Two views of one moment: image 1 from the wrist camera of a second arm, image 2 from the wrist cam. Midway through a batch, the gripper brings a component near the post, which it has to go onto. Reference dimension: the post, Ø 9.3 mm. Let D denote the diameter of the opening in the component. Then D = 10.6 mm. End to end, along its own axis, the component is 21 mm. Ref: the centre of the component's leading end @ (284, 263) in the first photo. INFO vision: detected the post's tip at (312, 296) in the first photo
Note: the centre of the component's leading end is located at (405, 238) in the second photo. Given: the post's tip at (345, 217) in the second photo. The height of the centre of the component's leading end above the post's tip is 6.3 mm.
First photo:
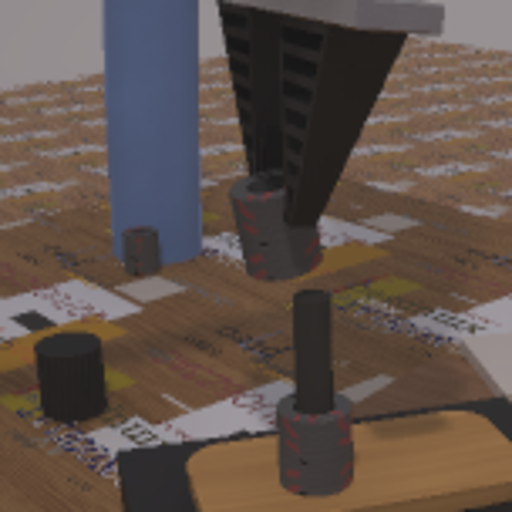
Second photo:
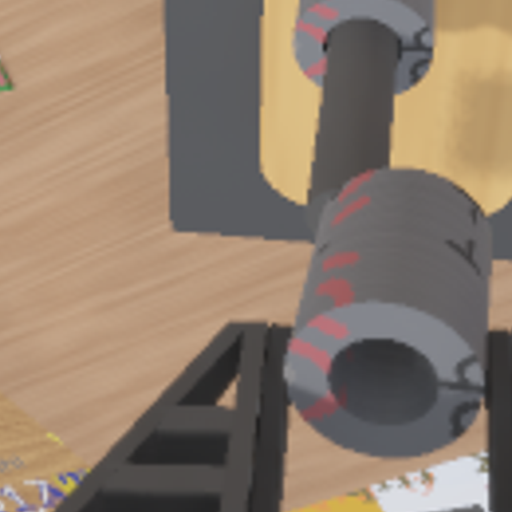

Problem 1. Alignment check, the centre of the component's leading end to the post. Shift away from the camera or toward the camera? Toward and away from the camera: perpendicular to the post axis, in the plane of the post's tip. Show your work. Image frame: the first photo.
The first photo: leading end at (284, 263), post at (312, 296)
The second photo: leading end at (405, 238), post at (345, 217)
Let g be the gap along the axis, d the offset away from the first photo's camera, and s the offset to the right in the first photo
s ≈ -6.4 mm
In the first photo it looks 7.8 mm out along the axis: 0.94 g + 0.35 d = 7.8
In the second photo it looks 6.8 mm across the axis (right is positive): 0.97 d - 0.22 s = 6.8
Solving: g = 6.2 mm, d = 5.6 mm
So: toward

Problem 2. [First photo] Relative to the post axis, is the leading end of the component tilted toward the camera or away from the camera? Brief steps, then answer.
If it were straight, the component would be seen about 71° from end-on
It's seen about 65° from end-on
Its rear end leans 71 - 65 = 6° toward the camera, so its leading end points away from the camera
So: away

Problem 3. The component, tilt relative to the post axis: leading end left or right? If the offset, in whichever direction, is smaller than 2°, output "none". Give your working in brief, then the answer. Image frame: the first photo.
Leading end at (284, 263)
20 mm back along its center line: (269, 187)
If it were straight, that would be at (283, 183)
The difference has a component of 13.6 px left
At about 4.28 px/mm, that's 13.6 / 4.28 = 3.2 mm
Its rear end leans asin(3.2 / 20) = 9° that way, so its leading end points right
So: right
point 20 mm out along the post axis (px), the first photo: (311, 214)
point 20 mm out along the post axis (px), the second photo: (329, 371)
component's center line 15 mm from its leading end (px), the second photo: (390, 337)
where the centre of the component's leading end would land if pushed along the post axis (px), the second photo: (408, 193)
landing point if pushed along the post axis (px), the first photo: (285, 288)
